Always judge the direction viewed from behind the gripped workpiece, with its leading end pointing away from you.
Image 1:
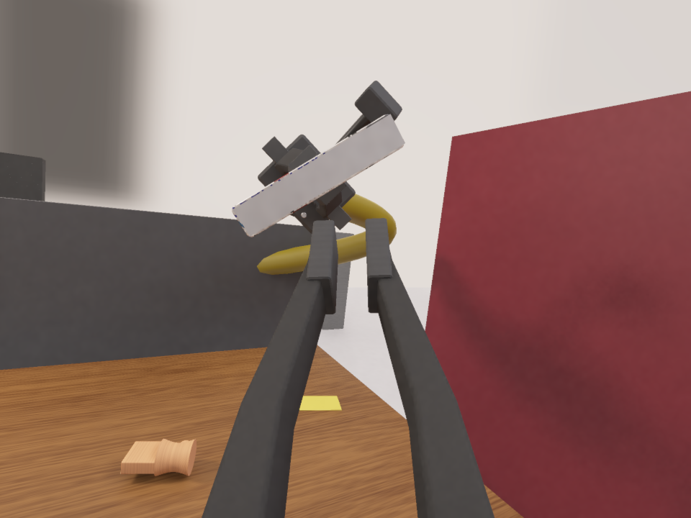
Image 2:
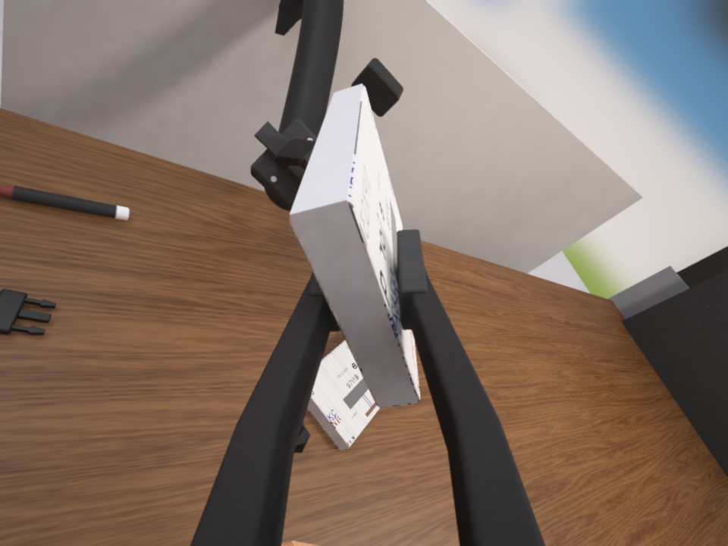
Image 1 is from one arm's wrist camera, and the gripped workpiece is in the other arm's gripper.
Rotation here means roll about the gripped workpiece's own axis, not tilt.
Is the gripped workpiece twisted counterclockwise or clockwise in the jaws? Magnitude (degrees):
13 degrees counterclockwise
